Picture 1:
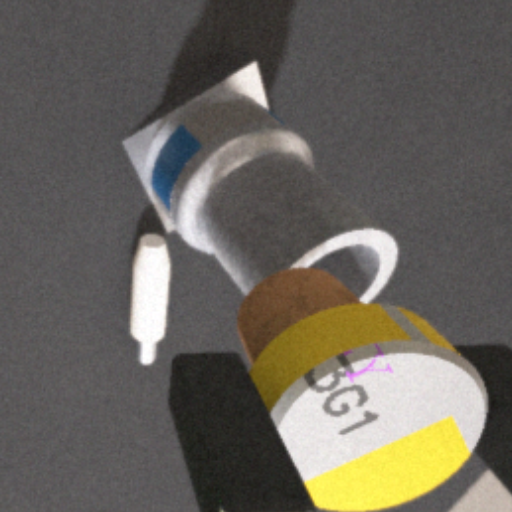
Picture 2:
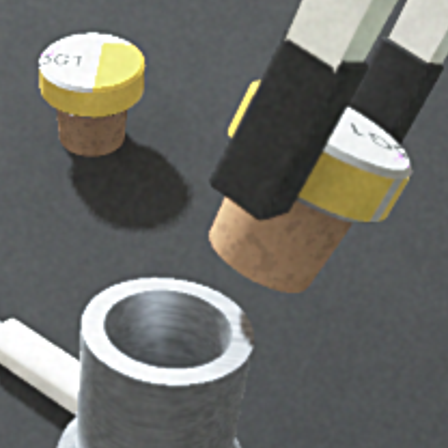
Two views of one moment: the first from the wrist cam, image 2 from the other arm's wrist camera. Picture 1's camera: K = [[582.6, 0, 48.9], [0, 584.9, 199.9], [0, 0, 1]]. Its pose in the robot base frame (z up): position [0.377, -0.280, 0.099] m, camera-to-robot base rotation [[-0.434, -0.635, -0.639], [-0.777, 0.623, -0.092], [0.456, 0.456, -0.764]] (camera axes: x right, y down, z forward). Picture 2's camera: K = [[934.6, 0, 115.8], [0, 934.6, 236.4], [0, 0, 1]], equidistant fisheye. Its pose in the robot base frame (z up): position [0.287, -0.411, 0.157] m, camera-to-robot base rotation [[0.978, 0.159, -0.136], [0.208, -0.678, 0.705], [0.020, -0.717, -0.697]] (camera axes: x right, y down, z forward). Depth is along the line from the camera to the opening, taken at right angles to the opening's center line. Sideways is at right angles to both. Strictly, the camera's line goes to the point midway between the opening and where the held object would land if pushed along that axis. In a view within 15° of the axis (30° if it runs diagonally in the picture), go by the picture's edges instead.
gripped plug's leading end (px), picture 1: (292, 315)
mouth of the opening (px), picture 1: (331, 286)
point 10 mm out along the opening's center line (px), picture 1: (370, 328)
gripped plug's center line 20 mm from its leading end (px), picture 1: (357, 408)
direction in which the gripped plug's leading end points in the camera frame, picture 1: [-0.03, -0.41, 0.91]
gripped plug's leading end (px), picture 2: (260, 257)
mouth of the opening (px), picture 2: (168, 327)
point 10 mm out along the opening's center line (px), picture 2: (174, 273)
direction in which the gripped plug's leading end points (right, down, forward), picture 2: [-0.39, 0.81, 0.44]
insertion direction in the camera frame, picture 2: [-0.06, 0.85, 0.53]
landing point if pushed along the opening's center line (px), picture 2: (252, 299)
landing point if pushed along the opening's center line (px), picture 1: (264, 280)
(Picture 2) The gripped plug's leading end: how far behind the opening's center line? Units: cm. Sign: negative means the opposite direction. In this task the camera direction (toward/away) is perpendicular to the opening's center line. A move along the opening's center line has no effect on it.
+1.07
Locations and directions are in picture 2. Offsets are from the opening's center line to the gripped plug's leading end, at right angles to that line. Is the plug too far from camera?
Yes
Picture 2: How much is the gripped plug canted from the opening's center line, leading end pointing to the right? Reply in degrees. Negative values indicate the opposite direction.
-18
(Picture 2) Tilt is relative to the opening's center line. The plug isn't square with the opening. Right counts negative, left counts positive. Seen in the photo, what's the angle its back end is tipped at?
-18°
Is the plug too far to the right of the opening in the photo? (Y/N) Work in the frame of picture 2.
Y
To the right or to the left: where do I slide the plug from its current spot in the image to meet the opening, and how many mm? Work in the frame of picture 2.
To the left, 12.4 mm
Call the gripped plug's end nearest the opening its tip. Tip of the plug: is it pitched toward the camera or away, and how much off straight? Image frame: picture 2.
Toward, 6°
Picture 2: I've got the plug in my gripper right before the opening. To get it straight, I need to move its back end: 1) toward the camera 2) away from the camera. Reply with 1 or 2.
1
